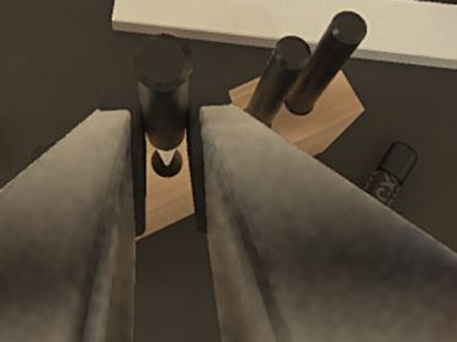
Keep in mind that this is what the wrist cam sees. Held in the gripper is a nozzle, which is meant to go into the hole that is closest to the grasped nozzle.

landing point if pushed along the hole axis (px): [166, 168]
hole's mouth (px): [166, 161]
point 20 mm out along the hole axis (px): [169, 145]
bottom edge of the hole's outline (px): [167, 177]

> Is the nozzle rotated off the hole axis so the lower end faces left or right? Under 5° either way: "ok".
ok
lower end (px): [167, 162]

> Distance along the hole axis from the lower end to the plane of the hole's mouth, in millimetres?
Unclear from nearly end-on: about 1 to 24 mm. A side view would settle it.

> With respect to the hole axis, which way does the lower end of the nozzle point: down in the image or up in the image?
up

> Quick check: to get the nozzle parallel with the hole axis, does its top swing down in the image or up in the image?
up

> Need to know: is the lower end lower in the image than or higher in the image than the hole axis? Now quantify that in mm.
lower, 1.9 mm

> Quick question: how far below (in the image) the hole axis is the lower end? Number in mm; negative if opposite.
1.9
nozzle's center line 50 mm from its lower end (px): [165, 134]
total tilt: 5.0°
